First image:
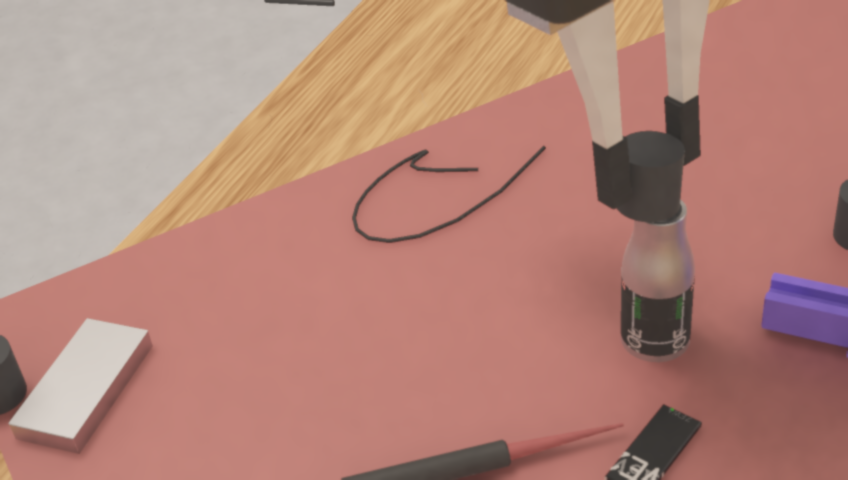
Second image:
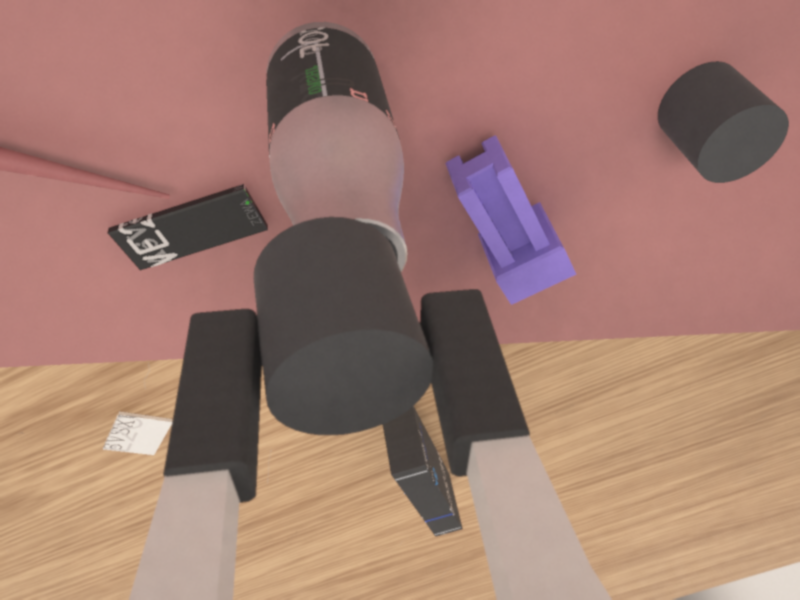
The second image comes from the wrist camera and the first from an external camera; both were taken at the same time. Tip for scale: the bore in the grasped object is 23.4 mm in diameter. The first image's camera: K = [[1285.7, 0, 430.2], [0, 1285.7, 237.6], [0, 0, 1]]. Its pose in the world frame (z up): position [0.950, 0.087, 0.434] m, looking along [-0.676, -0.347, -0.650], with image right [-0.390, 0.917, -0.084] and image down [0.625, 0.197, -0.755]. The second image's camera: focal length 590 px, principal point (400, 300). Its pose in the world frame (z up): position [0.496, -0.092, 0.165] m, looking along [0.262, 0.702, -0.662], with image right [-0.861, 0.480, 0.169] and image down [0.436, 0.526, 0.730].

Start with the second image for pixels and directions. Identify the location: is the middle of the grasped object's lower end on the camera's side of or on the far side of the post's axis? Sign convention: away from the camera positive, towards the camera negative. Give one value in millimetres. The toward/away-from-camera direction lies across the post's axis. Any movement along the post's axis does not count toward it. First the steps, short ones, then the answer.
The second image: leading end at (326, 273), post at (354, 262)
The first image: leading end at (647, 203), post at (660, 208)
Let g be the gap along the axis, d the offset away from the second image's camera, and s the offset to the right in the second image
s ≈ -5.8 mm
In the second image it looks 1.1 mm out along the axis: 0.7 g + 0.72 d + 0.02 s = 1.1
In the first image it looks 1.8 mm out along the axis: 0.77 g - 0.42 d + 0.48 s = 1.8
Solving: g = 4.5 mm, d = -2.7 mm
Answer: -2.7
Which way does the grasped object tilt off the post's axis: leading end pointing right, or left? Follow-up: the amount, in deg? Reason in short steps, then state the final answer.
Leading end at (326, 273)
20 mm back along its center line: (343, 351)
If it were straight, that would be at (336, 354)
The difference has a component of 8.4 px right
At about 5.86 px/mm, that's 8.4 / 5.86 = 1.4 mm
Its tail end leans asin(1.4 / 20) = 4° that way, so its leading end points left
Answer: left, 4°
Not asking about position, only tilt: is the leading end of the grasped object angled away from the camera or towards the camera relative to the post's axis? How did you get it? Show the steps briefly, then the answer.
If it were straight, the grasped object would be seen about 45° from end-on
It's seen about 43° from end-on
Its tail end leans 45 - 43 = 2° towards the camera, so its leading end points away from the camera
Answer: away
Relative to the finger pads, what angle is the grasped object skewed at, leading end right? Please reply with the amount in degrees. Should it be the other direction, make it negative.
-6
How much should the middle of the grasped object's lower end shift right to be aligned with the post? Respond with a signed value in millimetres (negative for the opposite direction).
5.8
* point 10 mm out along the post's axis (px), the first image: (661, 190)
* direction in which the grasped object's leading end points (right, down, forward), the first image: [0.05, 0.80, 0.60]
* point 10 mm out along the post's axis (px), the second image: (360, 298)
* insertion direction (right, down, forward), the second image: [-0.17, -0.73, 0.66]
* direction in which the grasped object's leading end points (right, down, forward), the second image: [-0.24, -0.70, 0.67]
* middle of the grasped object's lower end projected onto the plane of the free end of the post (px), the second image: (324, 257)
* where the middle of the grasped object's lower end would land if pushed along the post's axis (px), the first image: (646, 211)
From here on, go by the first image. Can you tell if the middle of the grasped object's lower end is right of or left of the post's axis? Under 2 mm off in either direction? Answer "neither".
left
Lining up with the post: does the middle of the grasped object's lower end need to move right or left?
right
